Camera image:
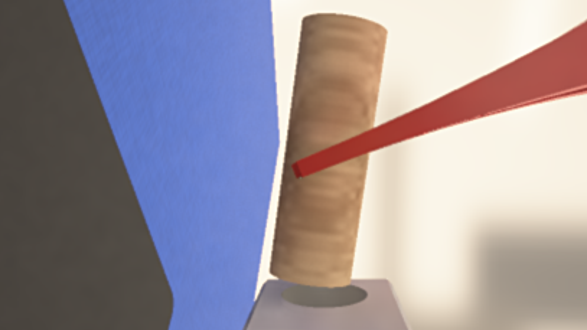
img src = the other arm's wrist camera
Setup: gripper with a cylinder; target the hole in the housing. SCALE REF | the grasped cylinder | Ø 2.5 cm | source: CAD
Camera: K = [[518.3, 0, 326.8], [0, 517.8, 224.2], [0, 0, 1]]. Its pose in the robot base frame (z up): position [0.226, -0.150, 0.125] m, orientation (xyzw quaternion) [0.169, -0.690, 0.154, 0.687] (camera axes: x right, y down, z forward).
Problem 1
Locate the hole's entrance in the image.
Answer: (324, 293)
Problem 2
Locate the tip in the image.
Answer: (309, 276)
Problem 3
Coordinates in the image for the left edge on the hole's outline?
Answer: (281, 294)
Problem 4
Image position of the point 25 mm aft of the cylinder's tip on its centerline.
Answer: (321, 194)
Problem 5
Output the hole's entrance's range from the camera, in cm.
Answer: 15.9 cm
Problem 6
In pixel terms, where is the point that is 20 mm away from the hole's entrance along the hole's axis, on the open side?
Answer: (324, 229)
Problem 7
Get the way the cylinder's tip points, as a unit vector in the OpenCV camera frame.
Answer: [-0.14, 0.98, 0.10]
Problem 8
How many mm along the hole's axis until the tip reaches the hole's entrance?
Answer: 5.5 mm
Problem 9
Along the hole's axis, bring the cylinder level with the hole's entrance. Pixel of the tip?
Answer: (309, 293)
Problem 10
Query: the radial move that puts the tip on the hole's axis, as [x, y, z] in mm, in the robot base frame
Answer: [0.1, 0.0, 4.4]
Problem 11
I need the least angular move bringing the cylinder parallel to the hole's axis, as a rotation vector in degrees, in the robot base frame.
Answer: [7, 5, 3]
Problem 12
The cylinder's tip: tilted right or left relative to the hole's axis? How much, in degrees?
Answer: 8° left
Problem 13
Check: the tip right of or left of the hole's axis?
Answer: Left
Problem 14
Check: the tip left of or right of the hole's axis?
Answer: Left
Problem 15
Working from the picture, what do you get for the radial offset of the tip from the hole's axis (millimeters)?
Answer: 4.4
